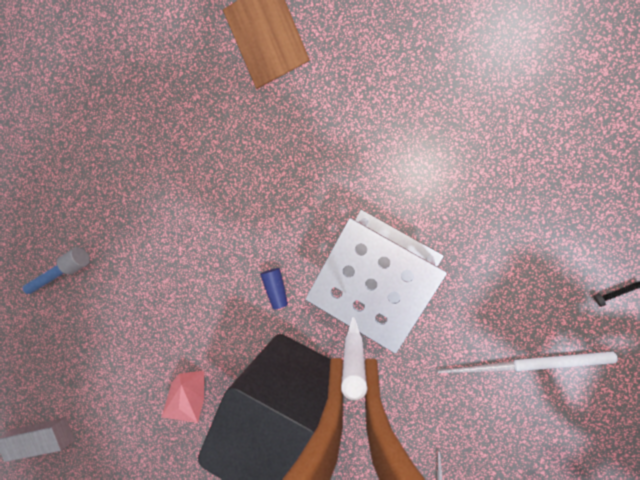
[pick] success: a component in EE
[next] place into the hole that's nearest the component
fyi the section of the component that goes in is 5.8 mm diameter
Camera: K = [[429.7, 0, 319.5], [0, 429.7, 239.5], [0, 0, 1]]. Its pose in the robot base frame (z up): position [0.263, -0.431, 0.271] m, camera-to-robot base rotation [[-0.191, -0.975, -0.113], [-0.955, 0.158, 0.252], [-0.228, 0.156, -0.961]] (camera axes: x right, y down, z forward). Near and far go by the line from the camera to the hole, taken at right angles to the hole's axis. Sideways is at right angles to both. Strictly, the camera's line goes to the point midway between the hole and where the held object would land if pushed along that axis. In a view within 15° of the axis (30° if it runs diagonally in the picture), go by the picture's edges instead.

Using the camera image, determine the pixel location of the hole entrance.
(358, 305)

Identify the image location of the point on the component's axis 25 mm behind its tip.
(353, 328)

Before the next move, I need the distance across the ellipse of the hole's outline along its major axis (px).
13

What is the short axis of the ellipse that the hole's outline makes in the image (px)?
12

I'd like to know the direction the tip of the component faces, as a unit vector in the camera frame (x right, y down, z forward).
[0.08, 0.00, 1.00]

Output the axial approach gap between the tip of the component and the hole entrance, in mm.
20.5

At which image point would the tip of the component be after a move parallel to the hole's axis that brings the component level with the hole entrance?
(359, 305)

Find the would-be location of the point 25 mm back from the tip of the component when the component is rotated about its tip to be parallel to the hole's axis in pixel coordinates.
(344, 337)

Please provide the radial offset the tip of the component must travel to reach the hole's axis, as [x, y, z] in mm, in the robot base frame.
[0.1, 0.3, 0.0]

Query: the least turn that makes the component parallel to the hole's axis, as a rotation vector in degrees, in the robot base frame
[-10, -7, 0]

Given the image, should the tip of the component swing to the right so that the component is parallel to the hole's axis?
yes

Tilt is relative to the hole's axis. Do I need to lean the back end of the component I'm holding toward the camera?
No.
